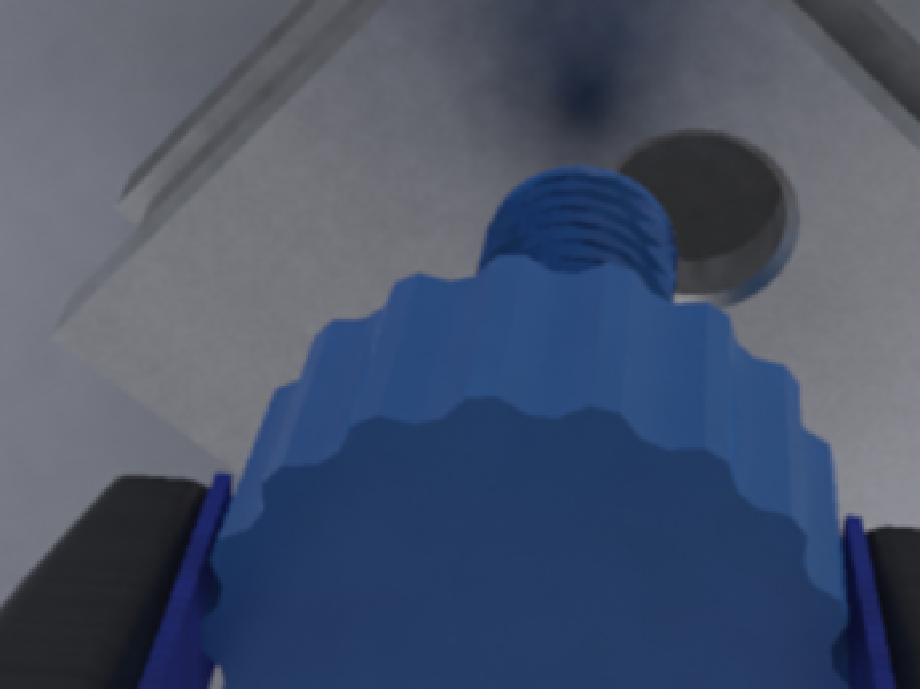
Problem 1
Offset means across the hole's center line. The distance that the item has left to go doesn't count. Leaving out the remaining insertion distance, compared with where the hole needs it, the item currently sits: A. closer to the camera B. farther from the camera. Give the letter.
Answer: A

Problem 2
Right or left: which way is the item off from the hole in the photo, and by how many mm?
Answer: Left, 9.5 mm

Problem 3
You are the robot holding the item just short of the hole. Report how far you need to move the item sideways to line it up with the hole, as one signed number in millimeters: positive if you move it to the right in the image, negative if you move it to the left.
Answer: +9.5 mm

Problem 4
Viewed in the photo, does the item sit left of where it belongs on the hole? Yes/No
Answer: Yes

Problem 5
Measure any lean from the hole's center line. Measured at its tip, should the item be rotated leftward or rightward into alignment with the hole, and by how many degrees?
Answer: Leftward, 2°

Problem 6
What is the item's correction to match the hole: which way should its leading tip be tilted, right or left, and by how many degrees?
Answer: Left, 2 degrees

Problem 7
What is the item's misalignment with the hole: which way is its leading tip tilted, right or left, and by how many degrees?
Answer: Right, 2 degrees
